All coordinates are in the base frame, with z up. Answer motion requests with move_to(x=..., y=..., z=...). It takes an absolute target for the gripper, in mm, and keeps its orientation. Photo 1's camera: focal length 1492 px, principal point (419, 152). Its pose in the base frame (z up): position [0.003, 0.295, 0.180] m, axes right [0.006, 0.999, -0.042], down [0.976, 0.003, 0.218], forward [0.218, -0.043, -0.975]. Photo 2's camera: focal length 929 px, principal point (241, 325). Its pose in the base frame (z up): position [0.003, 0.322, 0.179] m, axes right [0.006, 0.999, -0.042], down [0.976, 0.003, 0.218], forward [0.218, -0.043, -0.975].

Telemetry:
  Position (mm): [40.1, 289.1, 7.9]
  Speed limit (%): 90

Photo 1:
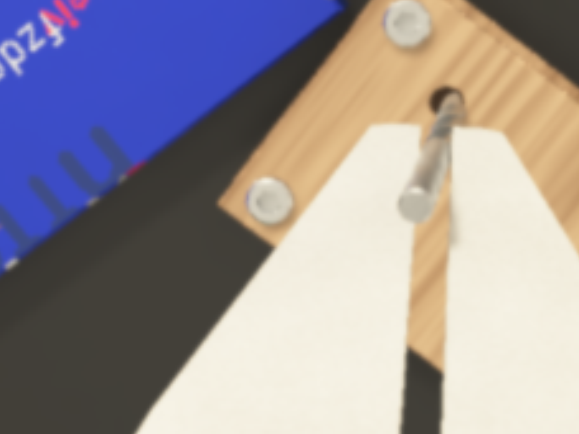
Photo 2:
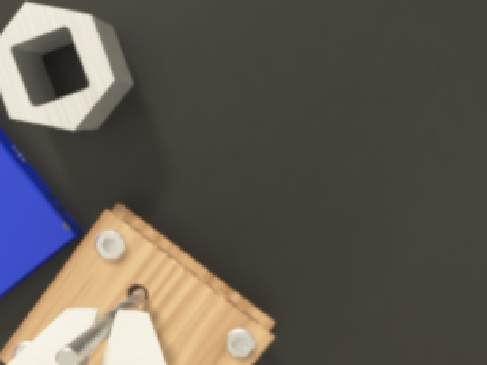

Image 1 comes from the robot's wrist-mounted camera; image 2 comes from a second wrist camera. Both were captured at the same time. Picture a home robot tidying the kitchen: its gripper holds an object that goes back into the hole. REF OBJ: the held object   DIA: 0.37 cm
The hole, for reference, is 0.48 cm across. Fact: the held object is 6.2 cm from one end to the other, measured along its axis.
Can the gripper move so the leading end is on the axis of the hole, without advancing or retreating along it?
move_to(x=40.1, y=287.8, z=7.9)
